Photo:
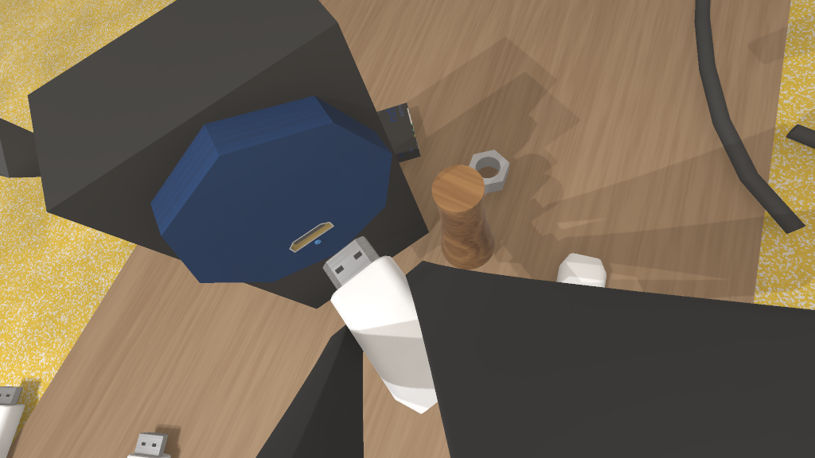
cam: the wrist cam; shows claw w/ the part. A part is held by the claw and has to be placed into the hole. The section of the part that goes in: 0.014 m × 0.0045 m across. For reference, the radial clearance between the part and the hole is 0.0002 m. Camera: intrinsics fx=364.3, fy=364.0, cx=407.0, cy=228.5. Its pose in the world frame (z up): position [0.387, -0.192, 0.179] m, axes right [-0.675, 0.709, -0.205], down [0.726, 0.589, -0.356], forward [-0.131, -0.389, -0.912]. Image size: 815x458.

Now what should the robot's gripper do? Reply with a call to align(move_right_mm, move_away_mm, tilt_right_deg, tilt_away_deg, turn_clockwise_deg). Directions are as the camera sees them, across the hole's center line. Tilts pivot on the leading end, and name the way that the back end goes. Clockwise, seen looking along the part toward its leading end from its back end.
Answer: align(-5.9, 11.4, -4, -6, 3)
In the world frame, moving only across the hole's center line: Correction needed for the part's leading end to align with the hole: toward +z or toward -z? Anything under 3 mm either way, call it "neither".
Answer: -z
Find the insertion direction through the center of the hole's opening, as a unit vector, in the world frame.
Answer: [-0.24, -0.97, 0.00]
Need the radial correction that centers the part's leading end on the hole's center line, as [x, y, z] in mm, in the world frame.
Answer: [7.8, -1.9, -10.0]
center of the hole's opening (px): [310, 236]
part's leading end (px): [343, 251]
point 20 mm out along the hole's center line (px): [338, 287]
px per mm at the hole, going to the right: 3.3
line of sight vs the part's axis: 70°
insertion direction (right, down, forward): [-0.52, -0.75, 0.41]
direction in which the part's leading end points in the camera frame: [-0.59, -0.75, 0.29]
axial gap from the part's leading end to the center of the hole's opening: 16.0 mm
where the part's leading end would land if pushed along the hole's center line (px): [318, 209]
